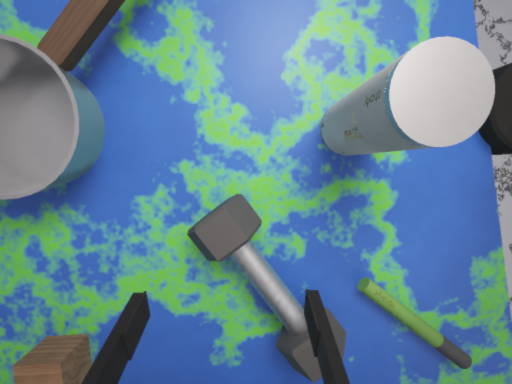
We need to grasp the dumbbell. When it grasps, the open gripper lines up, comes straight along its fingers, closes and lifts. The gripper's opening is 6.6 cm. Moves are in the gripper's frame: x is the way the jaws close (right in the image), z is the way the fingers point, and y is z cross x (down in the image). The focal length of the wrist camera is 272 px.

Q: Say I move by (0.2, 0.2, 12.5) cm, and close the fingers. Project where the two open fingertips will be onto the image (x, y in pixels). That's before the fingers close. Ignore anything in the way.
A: (202, 196) and (279, 196)

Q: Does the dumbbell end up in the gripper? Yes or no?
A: No

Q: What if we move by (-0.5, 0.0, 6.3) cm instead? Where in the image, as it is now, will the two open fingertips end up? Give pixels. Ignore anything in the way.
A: (175, 230) and (279, 229)

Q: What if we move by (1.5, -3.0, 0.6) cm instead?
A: (182, 232) and (344, 230)

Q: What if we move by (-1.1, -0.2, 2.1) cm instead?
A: (140, 269) and (275, 268)

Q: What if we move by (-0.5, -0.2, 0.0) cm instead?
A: (136, 300) and (293, 297)
